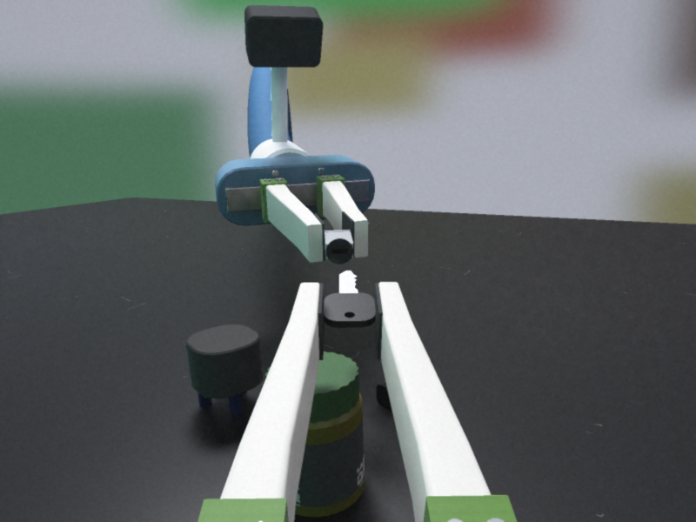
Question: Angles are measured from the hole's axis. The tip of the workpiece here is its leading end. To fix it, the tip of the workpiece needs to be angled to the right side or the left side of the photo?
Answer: It needs to be angled to the left side.
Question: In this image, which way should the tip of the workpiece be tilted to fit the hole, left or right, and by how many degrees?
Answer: Left, 5 degrees
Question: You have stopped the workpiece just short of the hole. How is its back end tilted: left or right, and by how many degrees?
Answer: Left, 5°
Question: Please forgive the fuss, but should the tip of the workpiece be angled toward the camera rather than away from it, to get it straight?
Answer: No
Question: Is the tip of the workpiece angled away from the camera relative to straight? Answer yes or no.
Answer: no
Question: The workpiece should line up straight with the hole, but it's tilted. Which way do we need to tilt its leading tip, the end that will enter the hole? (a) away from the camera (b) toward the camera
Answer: a
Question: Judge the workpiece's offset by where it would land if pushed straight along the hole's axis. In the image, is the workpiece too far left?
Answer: No
